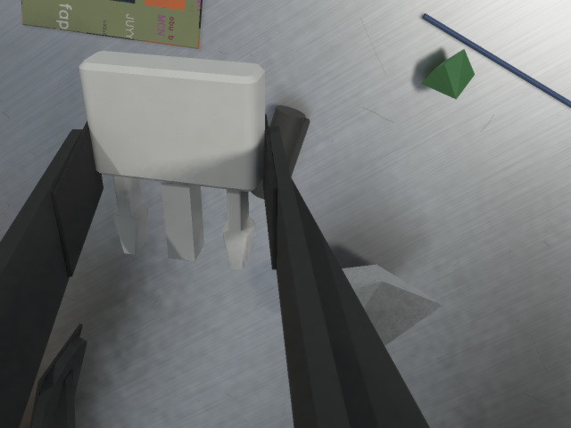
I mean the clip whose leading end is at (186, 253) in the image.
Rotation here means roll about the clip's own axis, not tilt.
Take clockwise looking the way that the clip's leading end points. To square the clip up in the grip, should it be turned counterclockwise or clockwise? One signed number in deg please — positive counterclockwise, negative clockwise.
17
